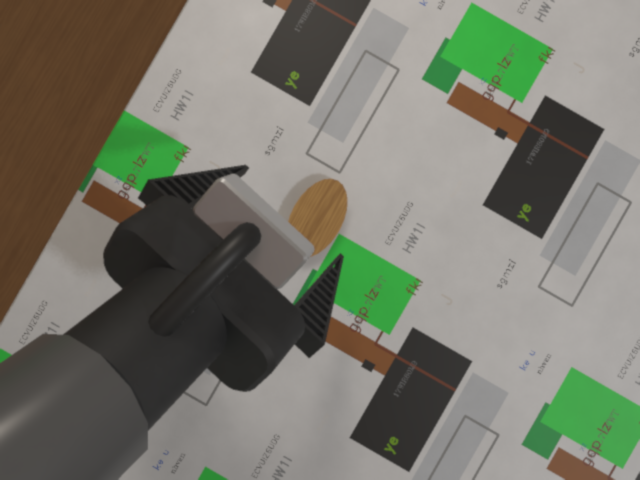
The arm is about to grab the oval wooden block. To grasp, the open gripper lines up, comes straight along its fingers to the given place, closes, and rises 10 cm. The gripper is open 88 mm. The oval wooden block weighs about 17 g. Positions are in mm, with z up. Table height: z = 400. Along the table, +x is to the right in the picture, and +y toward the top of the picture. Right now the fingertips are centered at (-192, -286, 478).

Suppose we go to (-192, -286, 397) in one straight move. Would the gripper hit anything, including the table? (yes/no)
yes
